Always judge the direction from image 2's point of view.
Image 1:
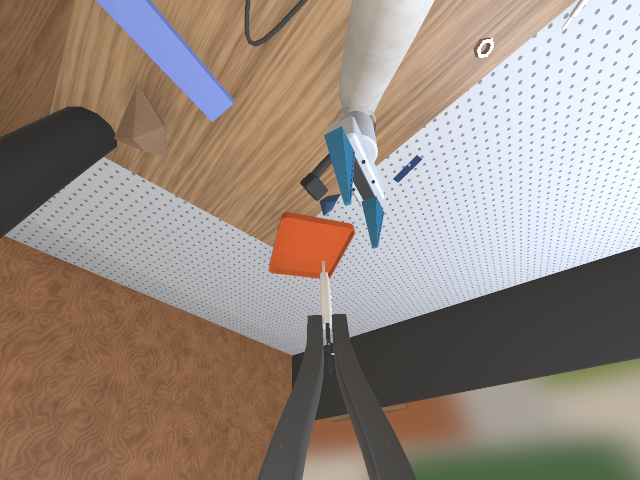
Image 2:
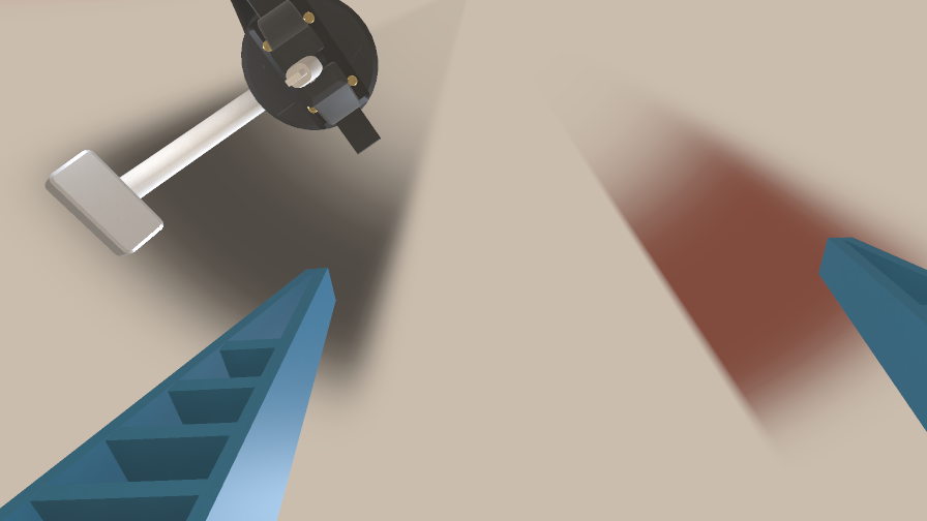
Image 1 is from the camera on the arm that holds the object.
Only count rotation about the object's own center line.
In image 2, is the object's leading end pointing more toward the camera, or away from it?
toward
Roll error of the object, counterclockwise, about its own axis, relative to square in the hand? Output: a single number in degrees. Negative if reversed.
1
